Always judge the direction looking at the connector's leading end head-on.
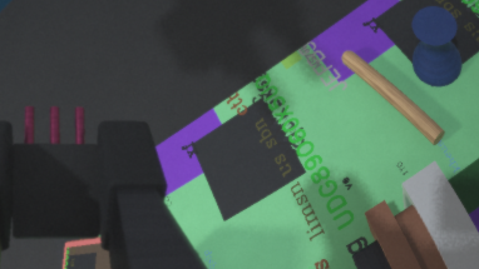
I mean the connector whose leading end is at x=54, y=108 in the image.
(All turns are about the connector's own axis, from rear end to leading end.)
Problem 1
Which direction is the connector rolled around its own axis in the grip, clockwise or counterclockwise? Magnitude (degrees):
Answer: 4 degrees counterclockwise
